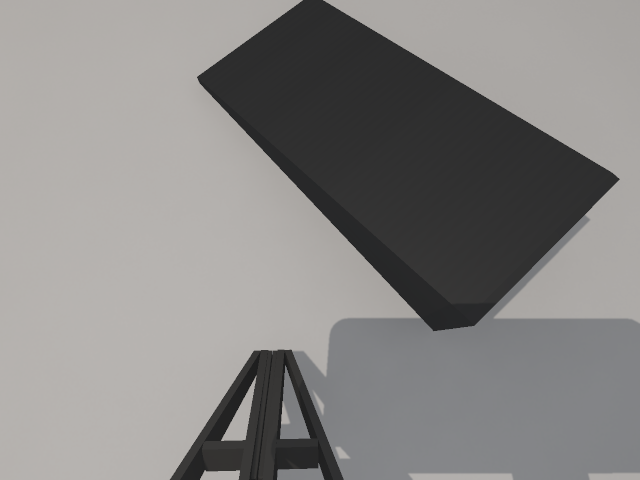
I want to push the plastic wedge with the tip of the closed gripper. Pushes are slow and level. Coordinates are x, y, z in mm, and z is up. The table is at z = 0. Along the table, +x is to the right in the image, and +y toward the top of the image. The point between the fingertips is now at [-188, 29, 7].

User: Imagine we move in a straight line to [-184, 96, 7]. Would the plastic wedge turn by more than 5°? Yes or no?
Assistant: Yes

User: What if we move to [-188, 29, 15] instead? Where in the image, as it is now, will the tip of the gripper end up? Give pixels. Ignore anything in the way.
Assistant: [269, 358]
